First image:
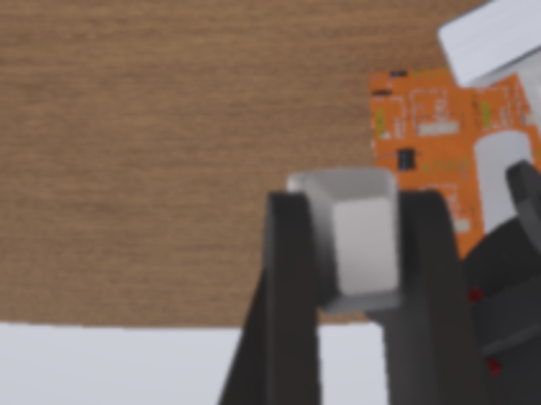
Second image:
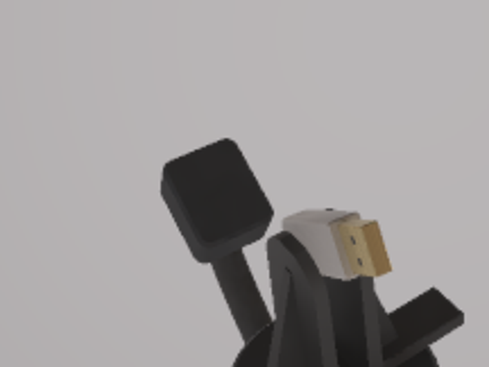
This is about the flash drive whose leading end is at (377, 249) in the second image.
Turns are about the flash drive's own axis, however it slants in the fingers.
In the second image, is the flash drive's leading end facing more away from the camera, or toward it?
Toward
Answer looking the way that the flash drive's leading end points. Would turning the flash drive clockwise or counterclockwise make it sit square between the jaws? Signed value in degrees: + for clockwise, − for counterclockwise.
6
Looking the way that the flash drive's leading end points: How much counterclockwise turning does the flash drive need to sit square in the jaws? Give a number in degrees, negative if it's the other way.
-6
